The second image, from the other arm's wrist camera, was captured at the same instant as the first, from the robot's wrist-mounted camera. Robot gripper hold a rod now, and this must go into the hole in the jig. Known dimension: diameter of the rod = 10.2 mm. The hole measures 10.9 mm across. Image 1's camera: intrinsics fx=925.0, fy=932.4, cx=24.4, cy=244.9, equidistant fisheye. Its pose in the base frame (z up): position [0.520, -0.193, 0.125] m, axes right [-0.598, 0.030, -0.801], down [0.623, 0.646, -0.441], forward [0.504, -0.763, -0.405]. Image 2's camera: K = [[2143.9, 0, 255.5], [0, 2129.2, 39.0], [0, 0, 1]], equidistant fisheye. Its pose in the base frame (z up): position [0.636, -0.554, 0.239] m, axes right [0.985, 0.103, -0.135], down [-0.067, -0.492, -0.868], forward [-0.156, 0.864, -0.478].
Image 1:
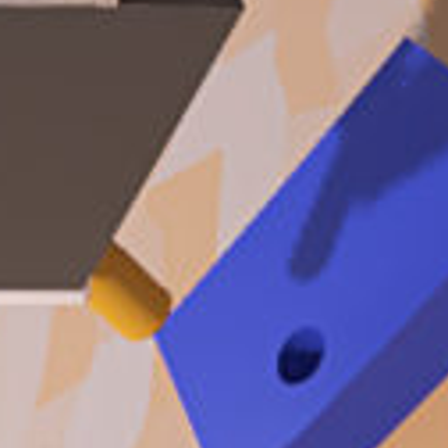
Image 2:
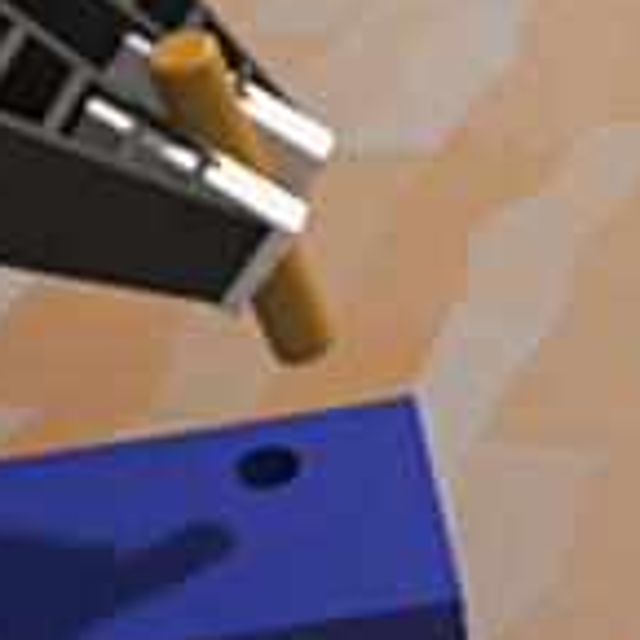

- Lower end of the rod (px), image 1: [151, 318]
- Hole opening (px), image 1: [300, 355]
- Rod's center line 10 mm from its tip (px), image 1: [111, 282]
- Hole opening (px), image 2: [267, 467]
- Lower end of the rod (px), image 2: [305, 345]
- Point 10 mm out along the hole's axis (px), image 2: [258, 419]
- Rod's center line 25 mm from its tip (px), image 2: [253, 225]
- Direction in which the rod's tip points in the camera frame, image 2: [0.31, 0.79, 0.53]
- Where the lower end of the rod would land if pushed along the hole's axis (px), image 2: [325, 474]
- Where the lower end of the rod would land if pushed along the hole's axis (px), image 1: [258, 378]
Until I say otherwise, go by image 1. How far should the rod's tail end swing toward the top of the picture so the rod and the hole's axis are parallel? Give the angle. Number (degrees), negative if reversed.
-12
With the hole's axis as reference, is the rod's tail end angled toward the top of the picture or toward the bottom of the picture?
Up
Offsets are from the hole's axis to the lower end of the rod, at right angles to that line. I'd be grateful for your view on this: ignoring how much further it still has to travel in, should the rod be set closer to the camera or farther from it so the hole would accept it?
closer
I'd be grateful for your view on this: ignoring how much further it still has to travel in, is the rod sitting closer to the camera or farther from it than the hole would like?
farther
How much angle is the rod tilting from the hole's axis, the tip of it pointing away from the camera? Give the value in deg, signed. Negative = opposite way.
0
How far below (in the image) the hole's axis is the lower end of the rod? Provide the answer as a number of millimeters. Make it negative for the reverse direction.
7.0
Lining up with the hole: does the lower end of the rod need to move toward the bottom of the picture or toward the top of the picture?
Up
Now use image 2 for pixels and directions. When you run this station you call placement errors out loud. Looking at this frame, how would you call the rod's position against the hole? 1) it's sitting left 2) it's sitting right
2
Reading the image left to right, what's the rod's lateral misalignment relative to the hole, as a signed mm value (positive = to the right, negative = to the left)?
+9.0 mm
